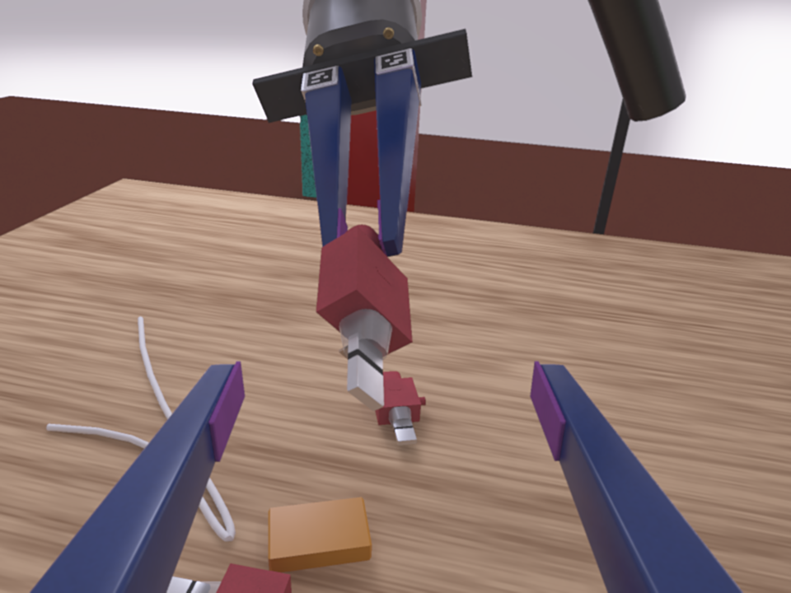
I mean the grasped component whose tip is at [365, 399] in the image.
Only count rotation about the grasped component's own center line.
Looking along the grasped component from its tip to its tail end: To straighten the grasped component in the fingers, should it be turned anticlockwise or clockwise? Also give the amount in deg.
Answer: Clockwise, 22.7°

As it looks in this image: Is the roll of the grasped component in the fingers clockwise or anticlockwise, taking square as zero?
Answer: Anticlockwise

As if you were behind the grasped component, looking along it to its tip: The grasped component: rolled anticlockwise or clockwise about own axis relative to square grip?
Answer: Clockwise
